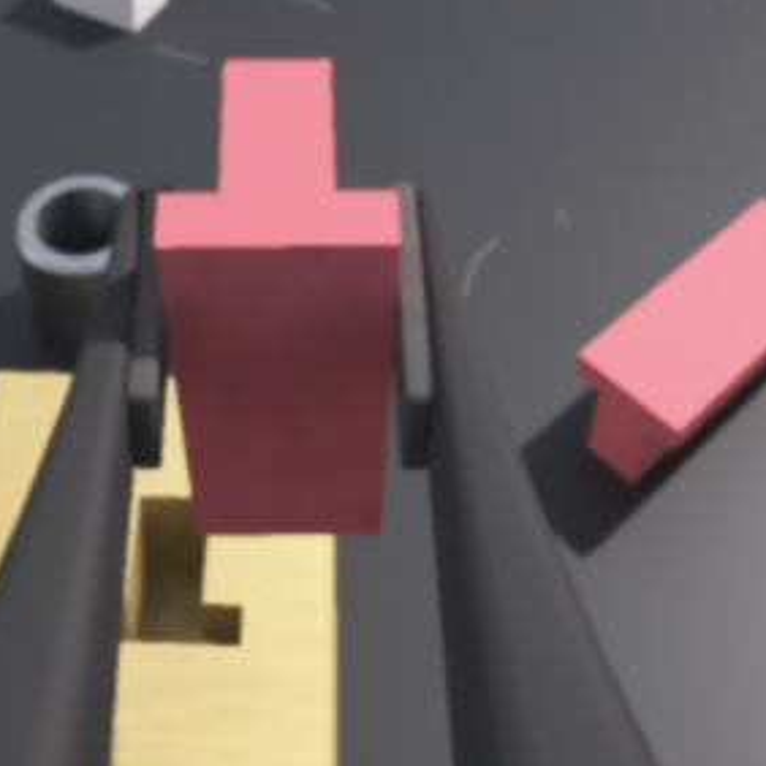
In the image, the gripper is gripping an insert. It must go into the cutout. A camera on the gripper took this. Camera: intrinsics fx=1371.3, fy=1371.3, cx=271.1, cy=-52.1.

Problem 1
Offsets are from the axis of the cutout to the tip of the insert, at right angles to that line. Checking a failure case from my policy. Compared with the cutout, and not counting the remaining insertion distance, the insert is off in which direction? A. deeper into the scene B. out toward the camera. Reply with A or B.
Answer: B

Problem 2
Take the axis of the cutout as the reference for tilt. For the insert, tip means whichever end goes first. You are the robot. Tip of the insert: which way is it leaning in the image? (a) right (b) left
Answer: a

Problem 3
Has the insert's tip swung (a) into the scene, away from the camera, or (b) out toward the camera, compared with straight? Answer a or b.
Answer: a

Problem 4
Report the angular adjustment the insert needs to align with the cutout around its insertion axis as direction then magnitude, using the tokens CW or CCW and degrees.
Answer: CW 2

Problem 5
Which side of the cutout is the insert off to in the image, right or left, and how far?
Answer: Right, 15.5 mm
